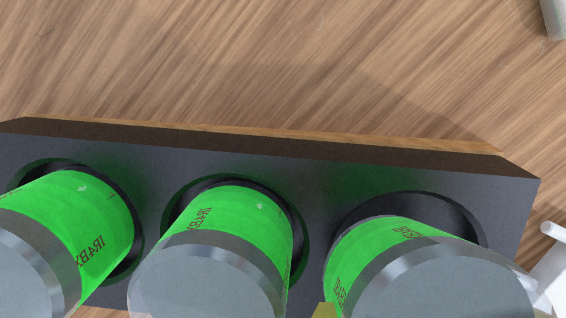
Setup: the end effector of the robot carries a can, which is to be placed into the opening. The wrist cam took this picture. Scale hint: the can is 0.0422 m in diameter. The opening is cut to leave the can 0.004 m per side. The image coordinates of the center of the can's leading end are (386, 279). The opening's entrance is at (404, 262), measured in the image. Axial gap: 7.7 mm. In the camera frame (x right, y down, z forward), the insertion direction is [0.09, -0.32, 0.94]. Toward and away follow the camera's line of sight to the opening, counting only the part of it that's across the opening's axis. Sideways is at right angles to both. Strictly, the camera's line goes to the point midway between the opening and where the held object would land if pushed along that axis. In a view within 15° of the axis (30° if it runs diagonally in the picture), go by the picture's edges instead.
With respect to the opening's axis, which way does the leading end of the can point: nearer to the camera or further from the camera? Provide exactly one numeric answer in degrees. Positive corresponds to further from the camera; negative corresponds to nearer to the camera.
18

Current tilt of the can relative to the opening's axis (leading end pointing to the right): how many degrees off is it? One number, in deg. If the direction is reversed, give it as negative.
-12
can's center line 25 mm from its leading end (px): (417, 312)
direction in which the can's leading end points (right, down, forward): [0.01, 0.04, 1.00]
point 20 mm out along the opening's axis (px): (423, 305)
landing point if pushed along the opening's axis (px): (382, 264)
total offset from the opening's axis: 7.6 mm
